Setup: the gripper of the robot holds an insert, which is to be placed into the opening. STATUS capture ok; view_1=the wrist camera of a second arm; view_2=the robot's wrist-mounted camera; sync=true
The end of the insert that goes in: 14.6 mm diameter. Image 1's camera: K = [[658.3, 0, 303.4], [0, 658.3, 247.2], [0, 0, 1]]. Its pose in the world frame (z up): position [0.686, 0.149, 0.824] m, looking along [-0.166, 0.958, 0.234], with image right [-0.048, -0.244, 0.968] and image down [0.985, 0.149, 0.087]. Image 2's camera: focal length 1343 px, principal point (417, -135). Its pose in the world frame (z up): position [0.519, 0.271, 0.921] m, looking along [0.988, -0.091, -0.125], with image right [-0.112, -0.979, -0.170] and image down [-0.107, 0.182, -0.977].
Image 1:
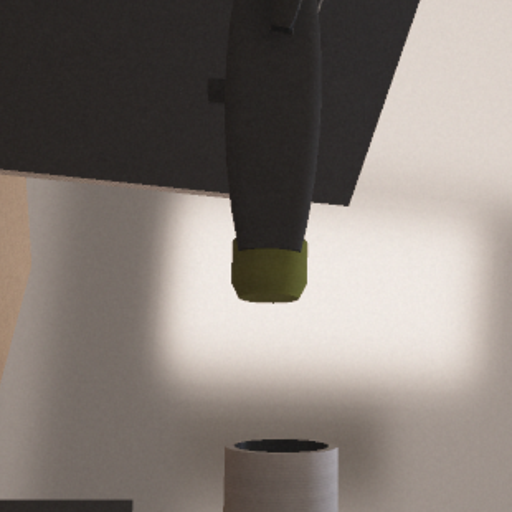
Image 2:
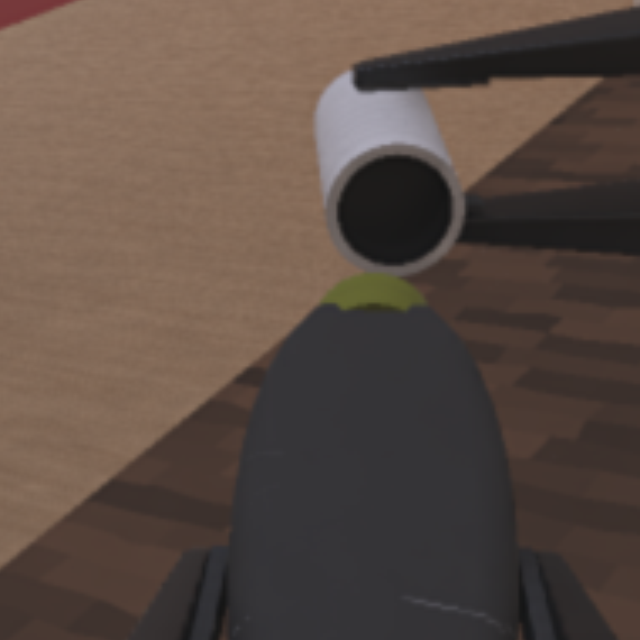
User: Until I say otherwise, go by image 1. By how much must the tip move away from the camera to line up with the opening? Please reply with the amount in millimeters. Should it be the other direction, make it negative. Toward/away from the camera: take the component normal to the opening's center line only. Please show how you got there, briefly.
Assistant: Image 1: tip at (268, 298), opening at (281, 445)
Image 2: tip at (373, 318), opening at (395, 210)
Let g be the gap along the axis, d the offset away from image 1's camera, and s the offset to the right in image 1
s ≈ -2.7 mm
In image 1 it looks 26.7 mm out along the axis: 0.99 g + 0.13 d = 26.7
In image 2 it looks -5.9 mm across the axis (right is positive): -0.96 d + 0.27 s = -5.9
Solving: g = 26.3 mm, d = 5.4 mm
Answer: -5.4
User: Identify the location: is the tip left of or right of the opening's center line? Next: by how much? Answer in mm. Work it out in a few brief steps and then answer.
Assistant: Tip at (268, 298), opening at (281, 445)
Gap along the axis ≈ 26.2 mm
Pushed straight in, it lands at (266, 441)
Its miss has a component of 15.3 px left
Scale that way ≈ 5.56 px/mm
Offset = 15.3 / 5.56 = 2.8 mm
Answer: Left, 2.8 mm
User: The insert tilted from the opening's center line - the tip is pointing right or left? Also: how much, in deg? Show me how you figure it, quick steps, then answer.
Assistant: Tip at (268, 298)
50 mm back along its center line: (274, 61)
If it were straight, that would be at (273, 51)
The difference has a component of 0.9 px right
At about 4.88 px/mm, that's 0.9 / 4.88 = 0.2 mm
Its back end leans asin(0.2 / 50) = 0° that way
Answer: 0 degrees
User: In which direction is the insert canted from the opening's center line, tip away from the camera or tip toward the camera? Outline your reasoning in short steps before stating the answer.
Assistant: If it were straight, the insert would be seen about 95° from end-on
It's seen about 100° from end-on
Its back end leans 100 - 95 = 5° away from the camera, so its tip points toward the camera
Answer: Toward
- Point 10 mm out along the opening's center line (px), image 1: (282, 387)
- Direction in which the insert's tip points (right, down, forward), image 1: [-0.01, 0.97, -0.24]
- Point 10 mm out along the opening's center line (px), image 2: (403, 240)
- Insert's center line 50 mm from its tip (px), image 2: (372, 596)
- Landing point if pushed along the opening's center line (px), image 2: (357, 229)
